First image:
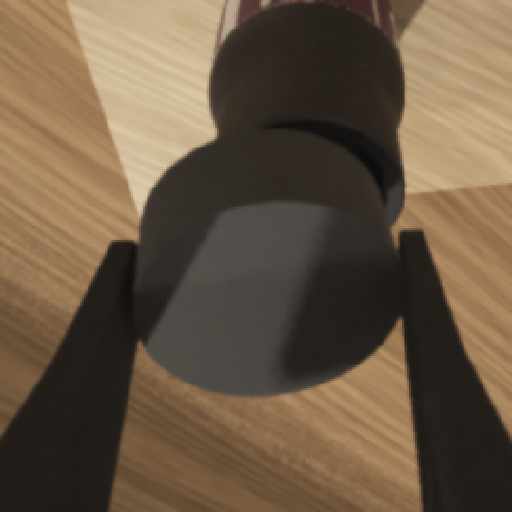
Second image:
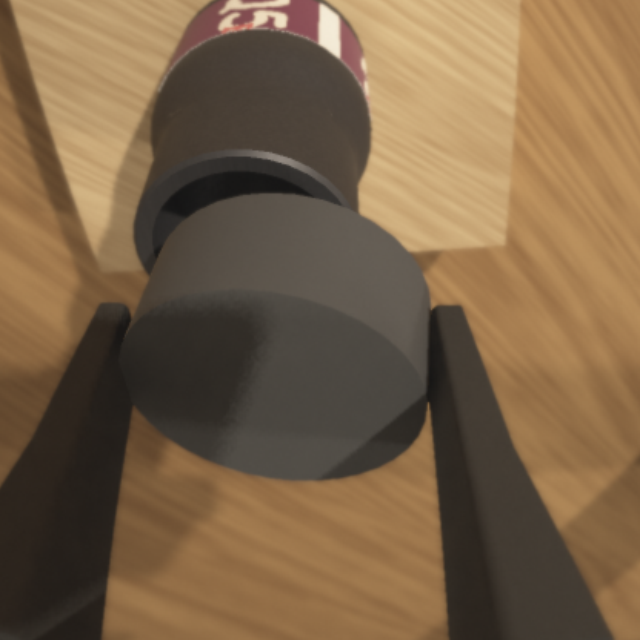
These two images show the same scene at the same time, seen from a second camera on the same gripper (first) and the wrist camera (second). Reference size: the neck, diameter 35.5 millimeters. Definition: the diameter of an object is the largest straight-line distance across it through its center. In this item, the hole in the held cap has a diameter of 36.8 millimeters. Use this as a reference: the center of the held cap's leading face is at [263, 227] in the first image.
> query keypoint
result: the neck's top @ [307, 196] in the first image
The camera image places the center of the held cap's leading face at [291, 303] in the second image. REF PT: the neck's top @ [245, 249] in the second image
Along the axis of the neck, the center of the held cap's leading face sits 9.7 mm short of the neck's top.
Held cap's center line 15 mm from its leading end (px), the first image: [271, 294]
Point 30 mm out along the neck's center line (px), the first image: [307, 332]
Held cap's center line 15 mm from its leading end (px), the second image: [273, 384]
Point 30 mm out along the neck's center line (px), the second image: [226, 405]
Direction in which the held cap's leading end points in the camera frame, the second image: [0.11, -0.65, 0.75]
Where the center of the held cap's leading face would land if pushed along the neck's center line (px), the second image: [293, 259]
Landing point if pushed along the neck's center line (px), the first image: [265, 189]

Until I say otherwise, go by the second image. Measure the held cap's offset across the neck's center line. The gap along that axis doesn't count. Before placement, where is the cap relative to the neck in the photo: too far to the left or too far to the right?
It's too far to the right.

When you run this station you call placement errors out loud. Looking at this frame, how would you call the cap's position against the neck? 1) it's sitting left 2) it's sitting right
2

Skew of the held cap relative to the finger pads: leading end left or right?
Right

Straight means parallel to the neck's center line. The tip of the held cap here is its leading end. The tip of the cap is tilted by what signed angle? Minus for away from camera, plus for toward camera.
+2.1°

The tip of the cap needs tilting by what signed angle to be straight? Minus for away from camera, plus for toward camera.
-2.1°

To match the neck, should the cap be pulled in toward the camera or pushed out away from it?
Pulled in

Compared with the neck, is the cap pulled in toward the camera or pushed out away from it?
Pushed out

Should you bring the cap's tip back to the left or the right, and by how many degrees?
The left, 7.0°

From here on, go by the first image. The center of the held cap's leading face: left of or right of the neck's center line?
Left

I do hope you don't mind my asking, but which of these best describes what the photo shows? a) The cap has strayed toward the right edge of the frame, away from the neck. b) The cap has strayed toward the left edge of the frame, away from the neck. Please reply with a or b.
b
